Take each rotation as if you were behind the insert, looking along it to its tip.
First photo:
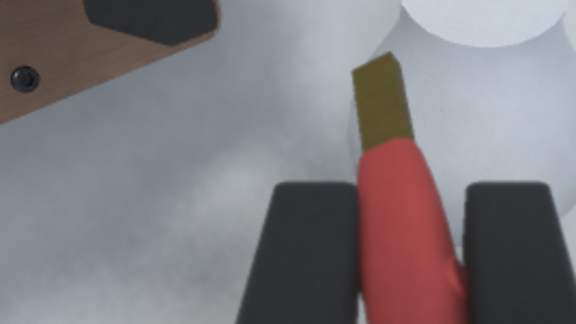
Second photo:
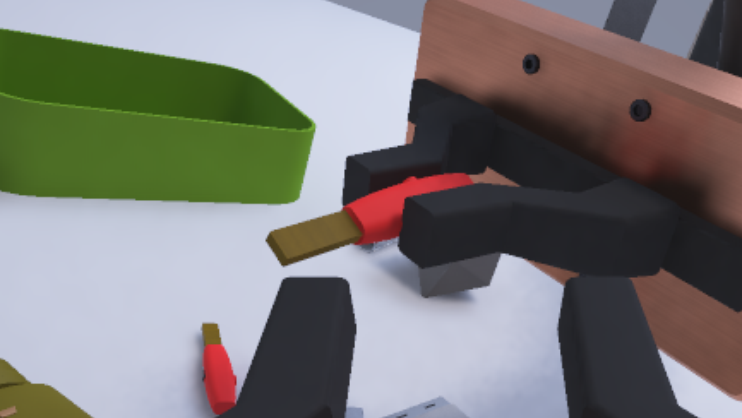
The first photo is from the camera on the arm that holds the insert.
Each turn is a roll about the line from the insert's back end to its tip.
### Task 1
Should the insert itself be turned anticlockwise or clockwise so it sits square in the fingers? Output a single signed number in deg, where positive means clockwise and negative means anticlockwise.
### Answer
+28

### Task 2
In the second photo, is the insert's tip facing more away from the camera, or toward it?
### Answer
Toward
